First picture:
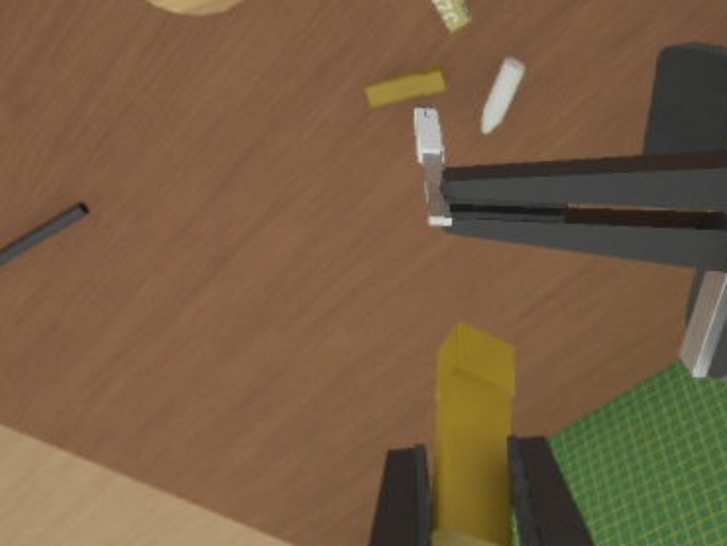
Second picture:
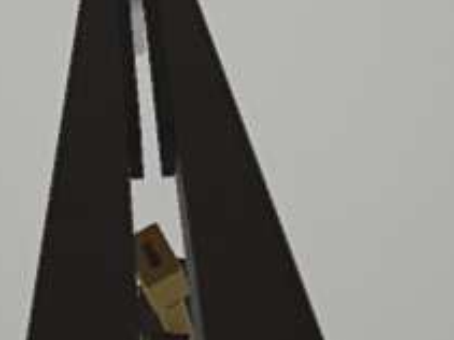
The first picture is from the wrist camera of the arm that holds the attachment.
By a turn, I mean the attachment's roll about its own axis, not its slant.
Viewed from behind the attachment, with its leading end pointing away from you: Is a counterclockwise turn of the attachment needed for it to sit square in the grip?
yes
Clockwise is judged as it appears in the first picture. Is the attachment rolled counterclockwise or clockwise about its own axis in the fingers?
clockwise
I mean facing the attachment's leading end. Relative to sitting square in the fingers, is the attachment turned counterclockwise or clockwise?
counterclockwise
